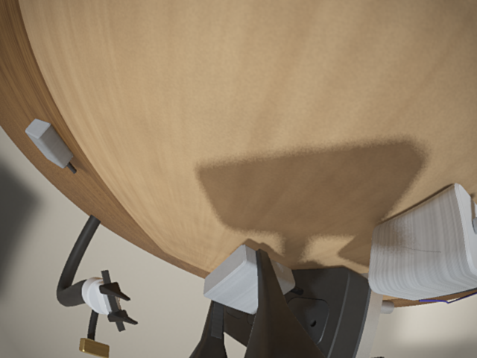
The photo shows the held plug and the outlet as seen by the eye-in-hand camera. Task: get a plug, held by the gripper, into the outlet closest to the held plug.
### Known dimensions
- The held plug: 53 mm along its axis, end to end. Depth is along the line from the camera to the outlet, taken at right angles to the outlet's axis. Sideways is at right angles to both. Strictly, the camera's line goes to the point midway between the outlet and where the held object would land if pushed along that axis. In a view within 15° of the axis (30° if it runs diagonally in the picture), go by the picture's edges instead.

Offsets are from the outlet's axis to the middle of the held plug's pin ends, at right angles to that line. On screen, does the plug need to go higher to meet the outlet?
No
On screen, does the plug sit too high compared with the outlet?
Yes
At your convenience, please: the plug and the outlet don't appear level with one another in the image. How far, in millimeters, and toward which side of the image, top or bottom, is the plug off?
Toward the top, 11.5 mm
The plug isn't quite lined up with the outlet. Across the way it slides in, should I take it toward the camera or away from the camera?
toward
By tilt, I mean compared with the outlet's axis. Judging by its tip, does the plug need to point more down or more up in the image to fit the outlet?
up
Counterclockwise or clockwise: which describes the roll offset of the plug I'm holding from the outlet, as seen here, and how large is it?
Counterclockwise, 39°.
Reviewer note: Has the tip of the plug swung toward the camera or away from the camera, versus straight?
The tip has swung 3° away from the camera.
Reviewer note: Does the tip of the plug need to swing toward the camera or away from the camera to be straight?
The tip needs to swing 3° toward the camera.
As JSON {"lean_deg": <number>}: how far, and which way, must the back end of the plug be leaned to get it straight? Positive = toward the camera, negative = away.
{"lean_deg": -3}
